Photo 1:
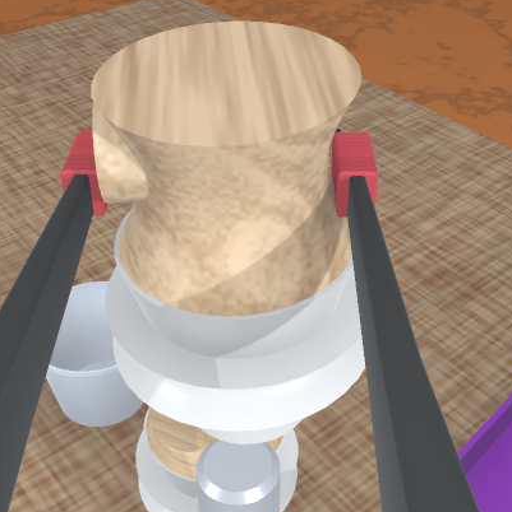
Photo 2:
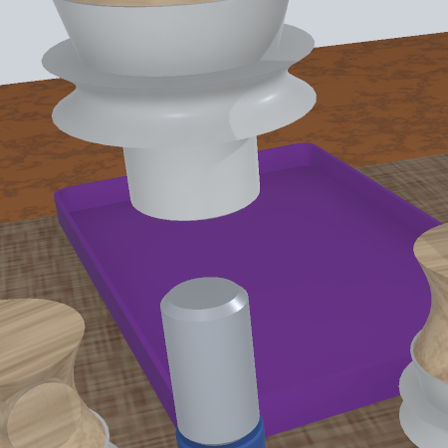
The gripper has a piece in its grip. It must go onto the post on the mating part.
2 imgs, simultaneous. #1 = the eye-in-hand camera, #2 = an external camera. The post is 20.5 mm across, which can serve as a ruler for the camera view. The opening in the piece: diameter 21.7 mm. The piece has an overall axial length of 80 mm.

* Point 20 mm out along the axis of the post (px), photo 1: (236, 404)
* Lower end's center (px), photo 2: (195, 193)

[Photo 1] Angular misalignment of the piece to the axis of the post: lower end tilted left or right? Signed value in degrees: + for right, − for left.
2

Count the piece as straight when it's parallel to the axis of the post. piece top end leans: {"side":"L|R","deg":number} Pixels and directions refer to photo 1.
{"side":"L","deg":2}
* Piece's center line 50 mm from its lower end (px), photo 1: (236, 216)
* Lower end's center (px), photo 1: (249, 392)

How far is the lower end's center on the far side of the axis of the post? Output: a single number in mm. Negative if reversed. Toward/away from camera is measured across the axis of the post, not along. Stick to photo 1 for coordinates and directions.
1
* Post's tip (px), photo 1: (238, 462)
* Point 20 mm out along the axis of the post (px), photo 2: (193, 212)
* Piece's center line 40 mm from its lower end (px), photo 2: (176, 10)

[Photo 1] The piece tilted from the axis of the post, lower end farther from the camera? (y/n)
Yes

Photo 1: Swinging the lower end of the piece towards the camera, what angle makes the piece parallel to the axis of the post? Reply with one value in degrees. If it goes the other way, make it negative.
2
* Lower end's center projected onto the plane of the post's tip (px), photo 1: (250, 460)
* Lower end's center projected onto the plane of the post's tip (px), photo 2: (206, 287)
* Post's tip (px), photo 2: (203, 292)
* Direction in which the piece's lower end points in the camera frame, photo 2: [0.03, 0.86, 0.50]
